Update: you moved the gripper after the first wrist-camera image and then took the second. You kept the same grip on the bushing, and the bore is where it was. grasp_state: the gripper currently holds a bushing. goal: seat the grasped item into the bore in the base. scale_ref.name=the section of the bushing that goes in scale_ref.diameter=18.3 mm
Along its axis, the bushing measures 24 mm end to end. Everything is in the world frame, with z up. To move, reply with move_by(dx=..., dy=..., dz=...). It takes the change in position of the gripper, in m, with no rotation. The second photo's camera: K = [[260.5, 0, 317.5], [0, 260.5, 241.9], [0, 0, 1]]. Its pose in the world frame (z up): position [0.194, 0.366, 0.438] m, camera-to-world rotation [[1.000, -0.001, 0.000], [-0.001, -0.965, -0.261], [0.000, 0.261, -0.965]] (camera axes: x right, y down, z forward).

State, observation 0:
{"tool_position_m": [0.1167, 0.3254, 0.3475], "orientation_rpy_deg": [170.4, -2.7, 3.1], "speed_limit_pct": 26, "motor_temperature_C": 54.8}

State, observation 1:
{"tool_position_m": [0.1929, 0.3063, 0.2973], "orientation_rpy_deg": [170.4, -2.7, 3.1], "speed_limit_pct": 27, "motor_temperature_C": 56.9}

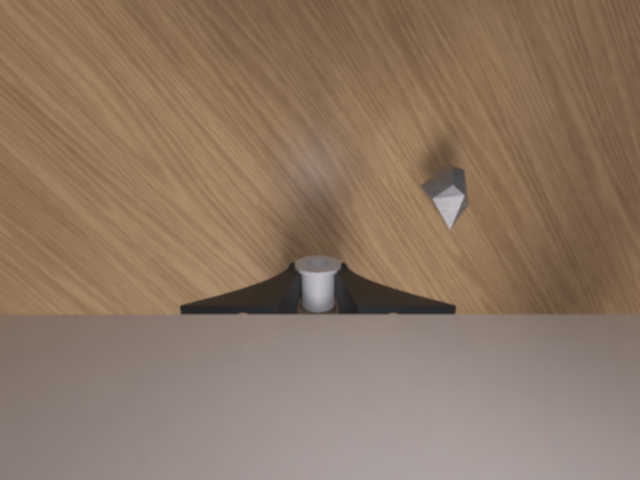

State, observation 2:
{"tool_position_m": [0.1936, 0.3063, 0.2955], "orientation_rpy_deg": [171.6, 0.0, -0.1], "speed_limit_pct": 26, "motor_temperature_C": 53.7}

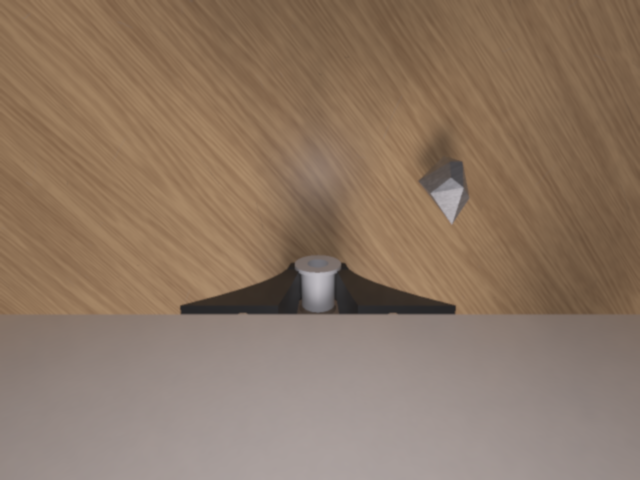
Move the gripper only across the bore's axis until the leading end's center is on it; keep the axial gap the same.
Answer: move_by(dx=-0.0003, dy=0.0000, dz=0.0011)

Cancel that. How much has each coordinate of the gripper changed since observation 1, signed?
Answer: [0.0007, 0.0000, -0.0018]

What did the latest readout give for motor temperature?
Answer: 53.7 C
